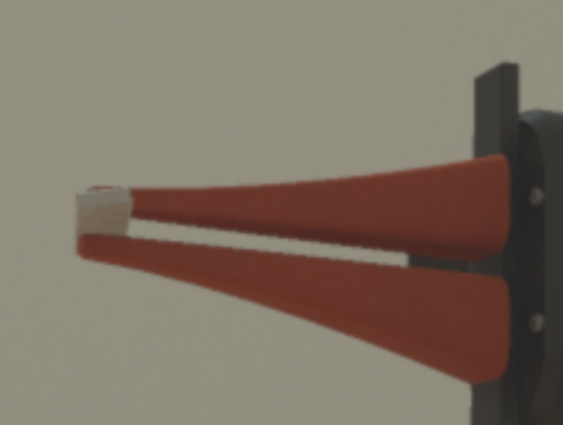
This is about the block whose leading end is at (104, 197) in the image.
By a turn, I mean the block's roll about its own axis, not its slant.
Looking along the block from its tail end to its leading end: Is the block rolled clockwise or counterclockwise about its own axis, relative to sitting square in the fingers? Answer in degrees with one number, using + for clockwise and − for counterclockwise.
11
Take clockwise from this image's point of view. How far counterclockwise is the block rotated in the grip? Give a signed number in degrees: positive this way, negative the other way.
11
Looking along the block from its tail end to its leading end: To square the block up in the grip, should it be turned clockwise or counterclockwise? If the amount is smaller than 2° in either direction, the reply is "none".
counterclockwise
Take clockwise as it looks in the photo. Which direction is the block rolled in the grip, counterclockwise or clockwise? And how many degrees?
counterclockwise, 11°
